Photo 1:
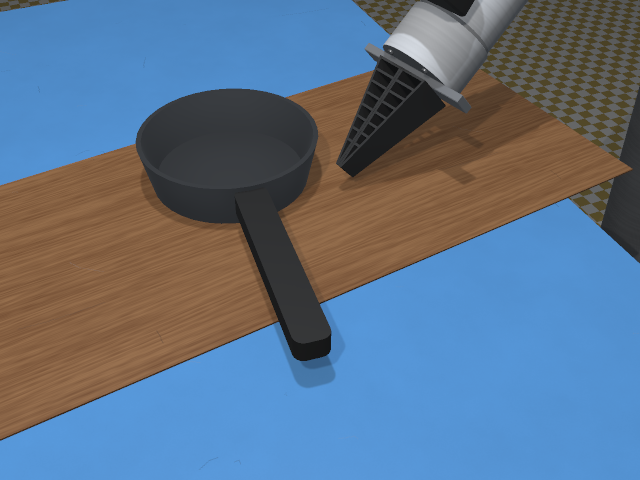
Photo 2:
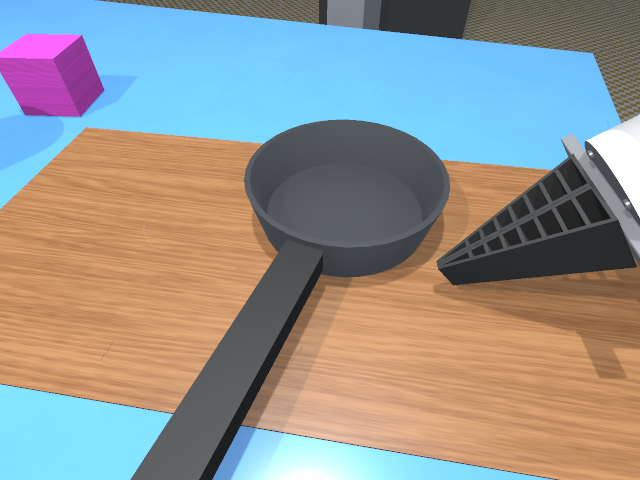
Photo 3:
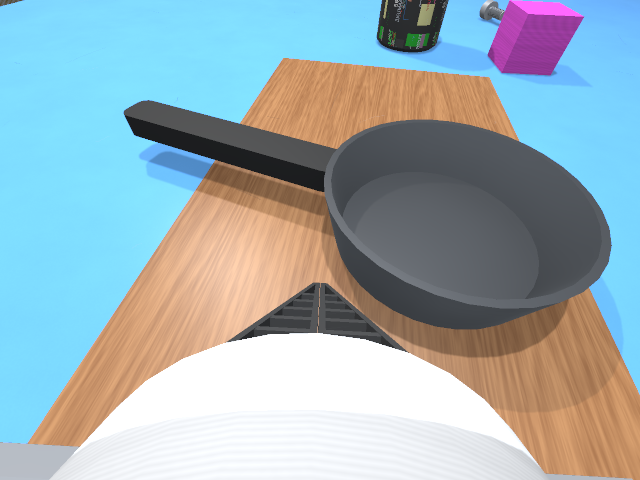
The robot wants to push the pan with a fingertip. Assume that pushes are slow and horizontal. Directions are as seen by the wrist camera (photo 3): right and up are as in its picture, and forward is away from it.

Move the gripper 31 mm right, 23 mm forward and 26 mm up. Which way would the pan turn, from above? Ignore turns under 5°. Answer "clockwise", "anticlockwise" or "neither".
neither
